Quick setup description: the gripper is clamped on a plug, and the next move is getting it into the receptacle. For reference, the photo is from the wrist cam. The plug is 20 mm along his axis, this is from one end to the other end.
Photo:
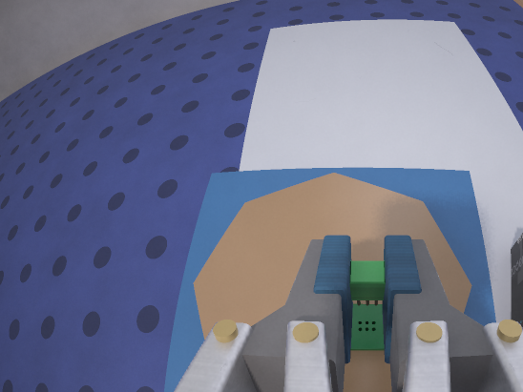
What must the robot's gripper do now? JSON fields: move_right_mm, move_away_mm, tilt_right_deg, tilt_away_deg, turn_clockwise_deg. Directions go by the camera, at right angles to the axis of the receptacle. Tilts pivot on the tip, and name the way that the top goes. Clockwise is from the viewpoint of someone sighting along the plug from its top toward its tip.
{"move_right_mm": 0.0, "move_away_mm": 0.0, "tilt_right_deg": 0, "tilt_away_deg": 0, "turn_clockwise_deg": 0}
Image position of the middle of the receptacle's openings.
[367, 325]
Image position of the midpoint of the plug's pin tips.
[367, 300]
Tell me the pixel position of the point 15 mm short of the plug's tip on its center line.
[367, 280]
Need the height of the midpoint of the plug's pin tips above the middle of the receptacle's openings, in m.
0.029
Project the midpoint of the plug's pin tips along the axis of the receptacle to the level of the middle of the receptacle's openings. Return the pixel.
[366, 326]
